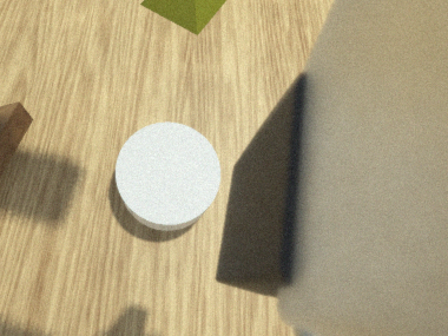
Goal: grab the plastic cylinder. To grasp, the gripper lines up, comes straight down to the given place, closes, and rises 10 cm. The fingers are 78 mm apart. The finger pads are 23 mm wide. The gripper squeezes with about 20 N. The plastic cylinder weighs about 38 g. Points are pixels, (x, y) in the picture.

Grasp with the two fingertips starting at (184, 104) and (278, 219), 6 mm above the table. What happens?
A finger catches its edge, and pushes it aside.
